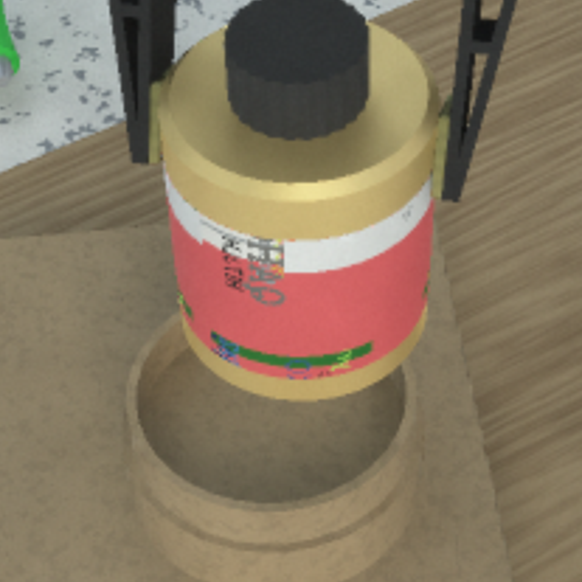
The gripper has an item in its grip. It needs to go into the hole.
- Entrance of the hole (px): [270, 391]
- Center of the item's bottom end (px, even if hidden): [303, 310]
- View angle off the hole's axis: 38°
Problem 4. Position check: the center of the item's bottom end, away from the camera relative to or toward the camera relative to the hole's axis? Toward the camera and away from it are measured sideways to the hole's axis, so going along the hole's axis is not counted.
Toward
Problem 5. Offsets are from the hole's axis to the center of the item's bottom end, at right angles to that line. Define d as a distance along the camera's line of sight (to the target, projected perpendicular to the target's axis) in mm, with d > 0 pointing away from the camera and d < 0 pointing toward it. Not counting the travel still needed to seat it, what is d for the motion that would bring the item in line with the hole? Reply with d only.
2.9
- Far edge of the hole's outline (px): [267, 290]
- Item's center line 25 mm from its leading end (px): [301, 220]
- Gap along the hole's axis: 28.5 mm
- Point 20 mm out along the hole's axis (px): [267, 328]
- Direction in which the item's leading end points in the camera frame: [0.04, 0.63, 0.77]
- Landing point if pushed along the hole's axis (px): [305, 400]
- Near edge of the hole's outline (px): [274, 502]
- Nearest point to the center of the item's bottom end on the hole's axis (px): [266, 300]
